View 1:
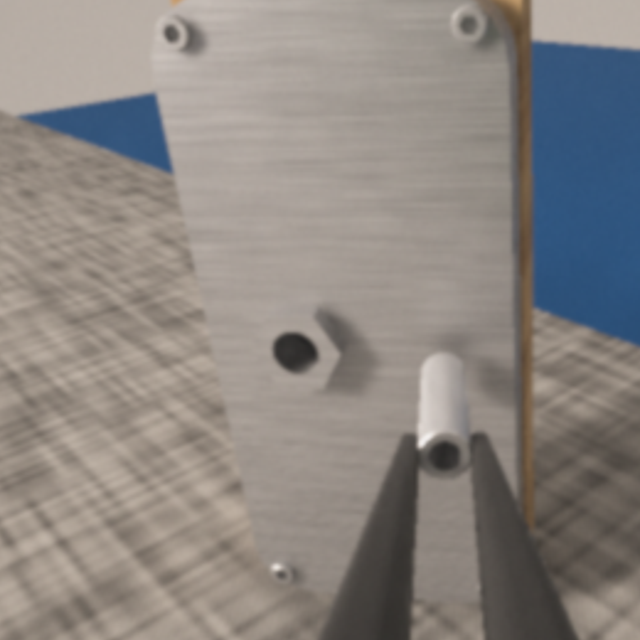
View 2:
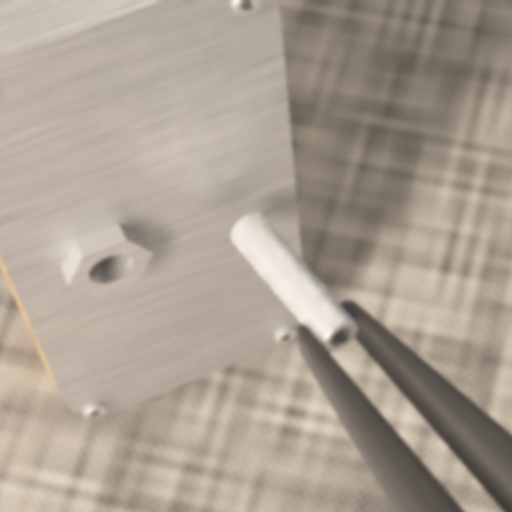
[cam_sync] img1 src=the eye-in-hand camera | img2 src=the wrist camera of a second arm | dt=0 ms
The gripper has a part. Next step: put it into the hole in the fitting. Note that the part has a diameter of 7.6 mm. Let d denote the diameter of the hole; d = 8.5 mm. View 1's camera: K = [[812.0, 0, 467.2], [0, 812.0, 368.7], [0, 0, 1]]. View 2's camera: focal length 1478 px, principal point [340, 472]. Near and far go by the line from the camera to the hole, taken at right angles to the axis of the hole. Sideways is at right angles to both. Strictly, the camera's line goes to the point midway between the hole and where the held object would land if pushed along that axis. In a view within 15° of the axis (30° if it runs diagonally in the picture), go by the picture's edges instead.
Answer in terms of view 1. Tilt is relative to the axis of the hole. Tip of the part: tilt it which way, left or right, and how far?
5.2° to the right

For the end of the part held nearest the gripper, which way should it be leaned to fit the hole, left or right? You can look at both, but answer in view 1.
left

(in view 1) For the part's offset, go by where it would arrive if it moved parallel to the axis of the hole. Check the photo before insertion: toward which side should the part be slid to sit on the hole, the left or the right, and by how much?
The left, 24.6 mm

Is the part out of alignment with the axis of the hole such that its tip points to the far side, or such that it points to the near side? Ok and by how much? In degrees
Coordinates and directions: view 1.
far side, 12.0°

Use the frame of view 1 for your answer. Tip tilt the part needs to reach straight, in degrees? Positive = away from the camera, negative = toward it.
-12.0°
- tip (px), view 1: [443, 373]
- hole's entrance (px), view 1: [295, 353]
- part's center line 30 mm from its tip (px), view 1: [444, 451]
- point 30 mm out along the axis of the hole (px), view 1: [228, 448]
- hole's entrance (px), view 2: [111, 269]
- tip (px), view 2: [248, 228]
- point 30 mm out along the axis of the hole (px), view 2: [169, 401]
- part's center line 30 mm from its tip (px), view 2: [336, 331]
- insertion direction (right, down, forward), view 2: [-0.40, -0.84, 0.37]
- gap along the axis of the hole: 1.0 mm
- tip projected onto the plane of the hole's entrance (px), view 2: [246, 224]
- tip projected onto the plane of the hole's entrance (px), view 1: [444, 370]

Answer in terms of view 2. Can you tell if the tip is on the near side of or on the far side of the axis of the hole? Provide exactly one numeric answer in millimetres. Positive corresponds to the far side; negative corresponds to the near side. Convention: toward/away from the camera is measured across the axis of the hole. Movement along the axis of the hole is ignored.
5.6
